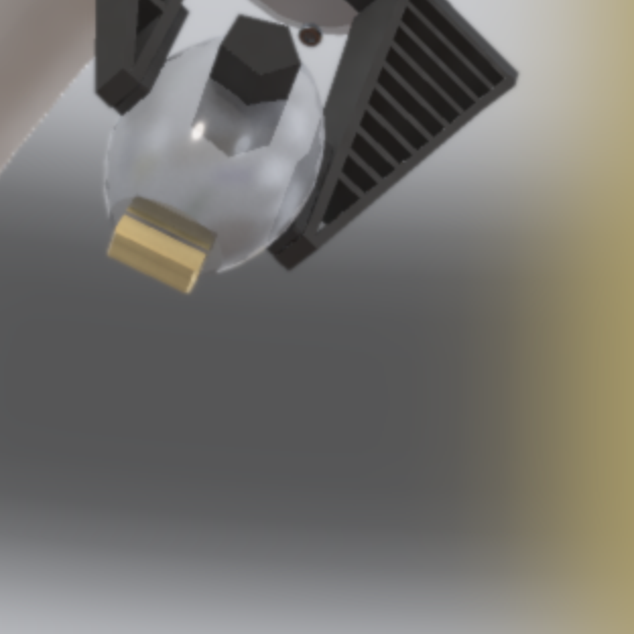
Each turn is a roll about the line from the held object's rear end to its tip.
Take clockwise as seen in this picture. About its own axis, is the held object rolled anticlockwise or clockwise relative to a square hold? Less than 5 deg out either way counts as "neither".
Anticlockwise

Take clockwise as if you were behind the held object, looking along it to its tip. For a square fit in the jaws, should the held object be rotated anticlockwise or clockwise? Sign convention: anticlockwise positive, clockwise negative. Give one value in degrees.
+25

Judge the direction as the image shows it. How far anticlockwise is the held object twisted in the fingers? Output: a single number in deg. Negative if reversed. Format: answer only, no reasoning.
+25
